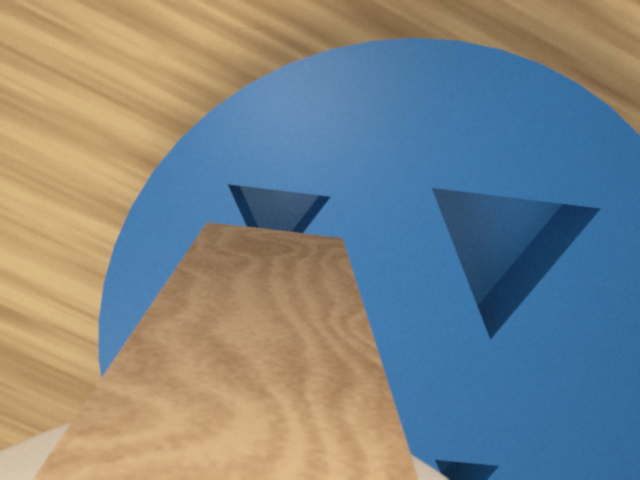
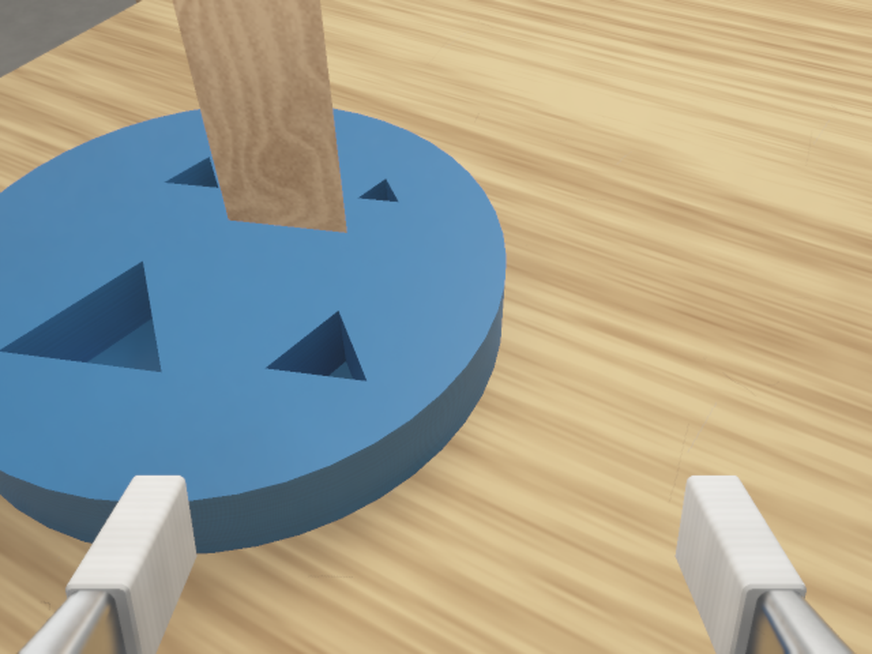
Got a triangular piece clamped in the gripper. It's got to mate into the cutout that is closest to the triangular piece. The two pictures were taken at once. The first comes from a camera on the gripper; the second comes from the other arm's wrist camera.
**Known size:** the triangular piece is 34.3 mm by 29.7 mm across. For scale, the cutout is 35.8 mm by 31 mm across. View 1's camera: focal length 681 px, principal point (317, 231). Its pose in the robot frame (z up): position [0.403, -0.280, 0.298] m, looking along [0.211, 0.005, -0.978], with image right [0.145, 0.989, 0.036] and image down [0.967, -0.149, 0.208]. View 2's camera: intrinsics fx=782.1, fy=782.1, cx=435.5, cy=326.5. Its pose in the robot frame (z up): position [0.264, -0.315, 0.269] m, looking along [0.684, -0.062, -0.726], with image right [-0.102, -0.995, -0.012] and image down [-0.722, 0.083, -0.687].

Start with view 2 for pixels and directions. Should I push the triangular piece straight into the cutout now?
Yes. It's lined up and straight, so guide it straight in.
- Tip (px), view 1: (270, 267)
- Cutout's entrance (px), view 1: (276, 219)
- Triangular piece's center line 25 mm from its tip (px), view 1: (266, 296)
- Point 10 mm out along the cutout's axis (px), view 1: (275, 225)
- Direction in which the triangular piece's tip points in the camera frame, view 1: [-0.03, -0.20, 0.98]
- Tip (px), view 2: (297, 204)
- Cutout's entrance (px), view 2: (323, 352)
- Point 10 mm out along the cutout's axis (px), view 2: (320, 332)
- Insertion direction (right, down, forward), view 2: [0.01, 0.69, 0.73]
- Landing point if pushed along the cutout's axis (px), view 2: (323, 352)
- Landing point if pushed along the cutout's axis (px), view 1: (276, 219)
